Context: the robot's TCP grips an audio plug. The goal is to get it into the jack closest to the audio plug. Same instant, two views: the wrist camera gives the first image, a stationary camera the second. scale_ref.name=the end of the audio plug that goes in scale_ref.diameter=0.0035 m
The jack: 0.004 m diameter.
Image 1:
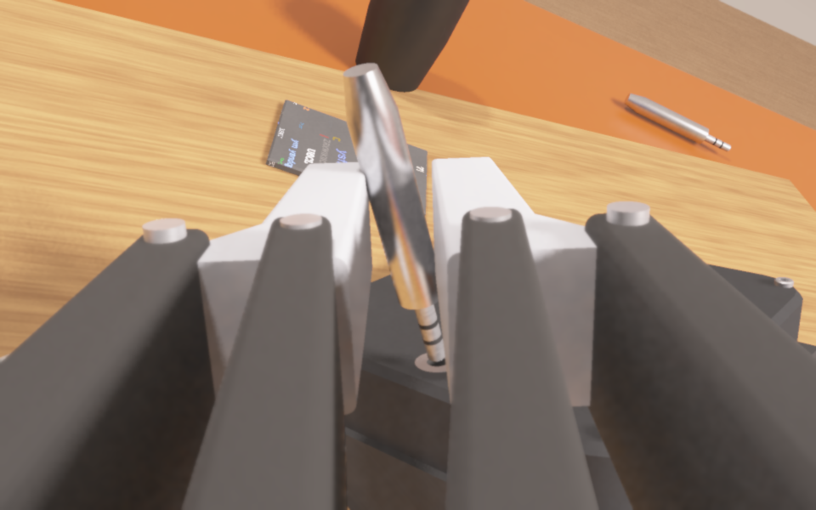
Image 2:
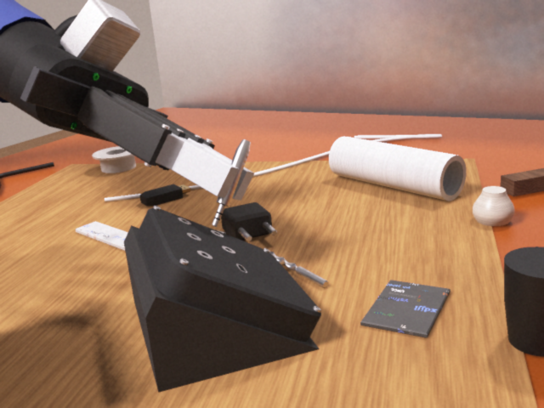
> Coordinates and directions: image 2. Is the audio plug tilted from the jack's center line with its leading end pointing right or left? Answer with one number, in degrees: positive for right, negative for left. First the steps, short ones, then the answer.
Leading end at (214, 226)
50 mm back along its center line: (243, 148)
If it were straight, that would be at (251, 150)
The difference has a component of 8.1 px left
At about 1.69 px/mm, that's 8.1 / 1.69 = 4.8 mm
Its rear end leans asin(4.8 / 50) = 6° that way, so its leading end points right
So: 6
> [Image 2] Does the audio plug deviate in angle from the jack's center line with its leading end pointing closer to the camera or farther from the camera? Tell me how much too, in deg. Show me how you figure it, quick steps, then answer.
If it were straight, the audio plug would be seen about 78° from end-on
It's seen about 94° from end-on
Its rear end leans 94 - 78 = 16° farther from the camera, so its leading end points closer to the camera
So: closer, 16°
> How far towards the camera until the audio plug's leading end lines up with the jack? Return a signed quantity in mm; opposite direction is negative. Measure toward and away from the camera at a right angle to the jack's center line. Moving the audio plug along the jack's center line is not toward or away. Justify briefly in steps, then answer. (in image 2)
Image 2: leading end at (214, 226), jack at (217, 233)
Image 1: leading end at (437, 357), jack at (437, 362)
Let g be the gap along the axis, d the offset away from image 2's camera, and s the offset to the right in image 2
s ≈ -3.4 mm
In image 2 it looks 3.3 mm out along the axis: 0.98 g + 0.21 d = 3.3
In image 1 it looks 0.1 mm across the axis (right is positive): -0.87 d - 0.49 s = 0.1
Solving: g = 3.0 mm, d = 1.8 mm
So: 1.8
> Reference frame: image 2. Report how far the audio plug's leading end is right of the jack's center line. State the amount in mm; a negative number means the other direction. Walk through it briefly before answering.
Leading end at (214, 226), jack at (217, 233)
Gap along the axis ≈ 2.9 mm
Pushed straight in, it lands at (212, 230)
Its miss has a component of 5.8 px left
Scale that way ≈ 1.69 px/mm
Offset = 5.8 / 1.69 = 3.4 mm
So: -3.4
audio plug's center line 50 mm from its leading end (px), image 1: (369, 102)
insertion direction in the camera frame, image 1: [0.04, 0.95, 0.32]
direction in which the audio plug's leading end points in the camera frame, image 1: [0.22, 0.83, 0.50]
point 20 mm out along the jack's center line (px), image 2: (231, 203)
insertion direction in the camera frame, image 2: [-0.44, 0.89, 0.13]
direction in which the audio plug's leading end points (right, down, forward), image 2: [-0.34, 0.93, -0.13]
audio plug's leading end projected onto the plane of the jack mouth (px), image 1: (437, 371)
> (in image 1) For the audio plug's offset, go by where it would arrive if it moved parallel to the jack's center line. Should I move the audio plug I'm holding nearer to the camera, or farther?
I should move it farther.
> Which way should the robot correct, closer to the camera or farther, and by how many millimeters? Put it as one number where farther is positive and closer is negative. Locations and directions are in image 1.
+3.9 mm
